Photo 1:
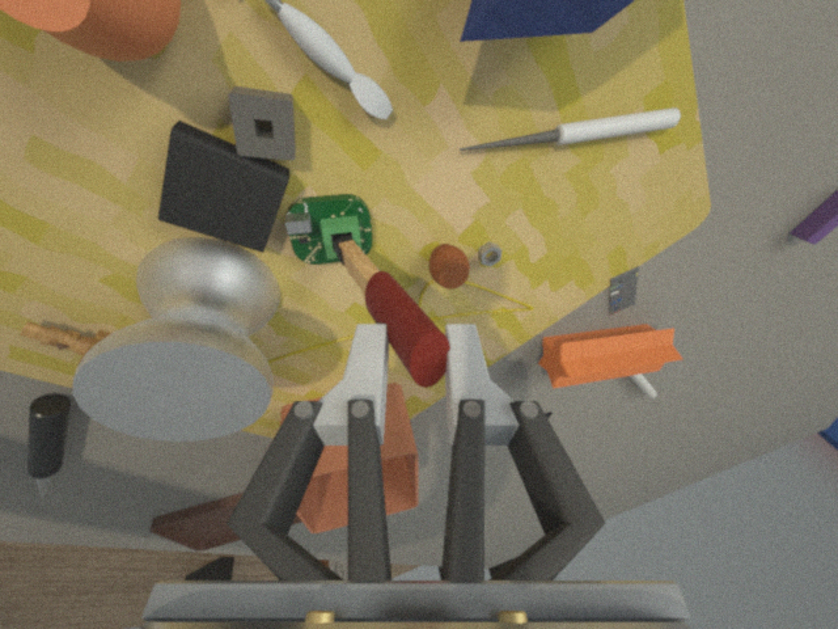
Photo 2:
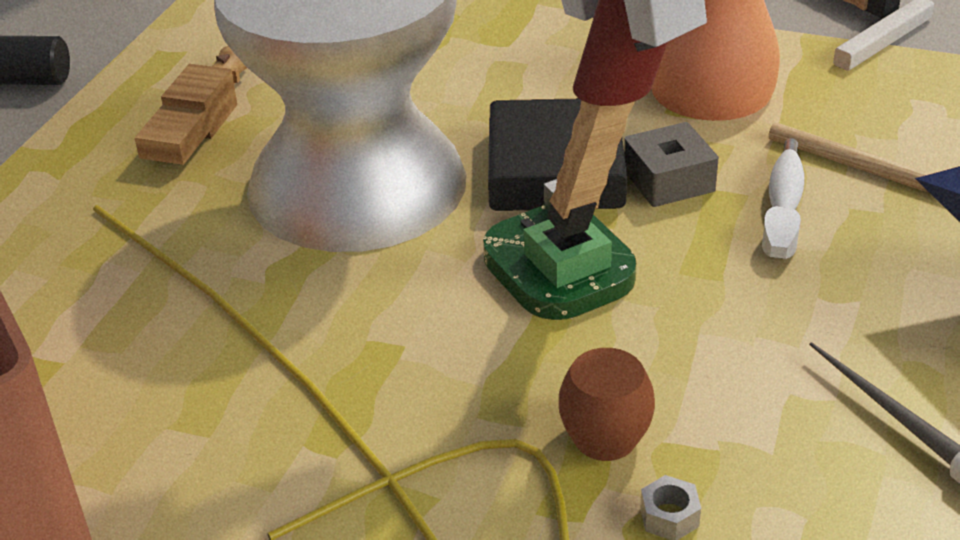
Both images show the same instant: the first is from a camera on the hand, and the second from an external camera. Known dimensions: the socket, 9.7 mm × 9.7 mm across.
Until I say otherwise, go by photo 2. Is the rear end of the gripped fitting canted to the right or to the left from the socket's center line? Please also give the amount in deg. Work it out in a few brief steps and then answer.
Leading end at x=567, y=224
50 mm back along its center line: x=611, y=89
If it were straight, that would be at x=567, y=69
The difference has a component of 43.6 px to the right
At about 3.93 px/mm, that's 43.6 / 3.93 = 11.1 mm
Its rear end leans asin(11.1 / 50) = 13° that way, so its leading end points to the left
So: 13° right
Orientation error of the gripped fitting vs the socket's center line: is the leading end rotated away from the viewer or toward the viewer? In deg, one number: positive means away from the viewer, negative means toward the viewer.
8
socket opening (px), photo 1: x=342, y=242
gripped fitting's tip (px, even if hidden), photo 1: x=343, y=246
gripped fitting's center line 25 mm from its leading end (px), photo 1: x=359, y=268
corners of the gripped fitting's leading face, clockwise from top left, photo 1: x=333, y=240, x=349, y=237, x=352, y=251, x=336, y=255
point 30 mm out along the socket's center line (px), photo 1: x=348, y=277
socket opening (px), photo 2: x=567, y=235
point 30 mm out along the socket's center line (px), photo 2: x=567, y=147
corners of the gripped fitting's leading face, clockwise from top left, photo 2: x=547, y=218, x=571, y=210, x=586, y=230, x=562, y=237
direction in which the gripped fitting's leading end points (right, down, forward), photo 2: [-0.18, 0.66, 0.73]
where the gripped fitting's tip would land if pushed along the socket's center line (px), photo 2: x=567, y=235
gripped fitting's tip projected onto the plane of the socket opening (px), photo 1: x=342, y=242
